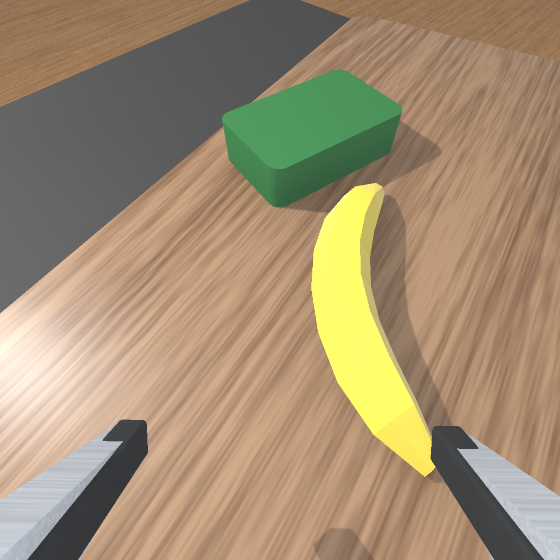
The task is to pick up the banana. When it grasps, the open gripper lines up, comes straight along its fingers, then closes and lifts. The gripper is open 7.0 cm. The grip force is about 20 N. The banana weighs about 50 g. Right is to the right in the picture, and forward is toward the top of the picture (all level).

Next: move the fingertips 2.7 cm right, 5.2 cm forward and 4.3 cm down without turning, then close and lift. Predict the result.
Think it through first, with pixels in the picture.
Open fingertips: [267, 323] and [432, 325]
Their height above the table: 1.0 cm
Way in: clear.
The fingers overlap it by 1.9 cm from their tips.
Width at the pads: 2.8 cm
Once gripped, the pads press on it about 15° from head-on.
Weight: about 50 g
Center of mass: [355, 289]
The pads can hold that.
Answer: It's held firmly, and lifts cleanly.
